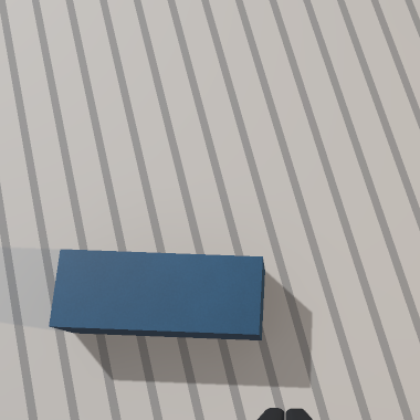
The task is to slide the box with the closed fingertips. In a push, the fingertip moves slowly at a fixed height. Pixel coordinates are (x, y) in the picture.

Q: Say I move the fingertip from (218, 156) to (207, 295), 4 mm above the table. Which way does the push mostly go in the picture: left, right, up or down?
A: down

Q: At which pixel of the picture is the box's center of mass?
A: (164, 296)

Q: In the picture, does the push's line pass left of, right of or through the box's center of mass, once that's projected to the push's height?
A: Right of it

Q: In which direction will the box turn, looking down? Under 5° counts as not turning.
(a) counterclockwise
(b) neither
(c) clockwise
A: c
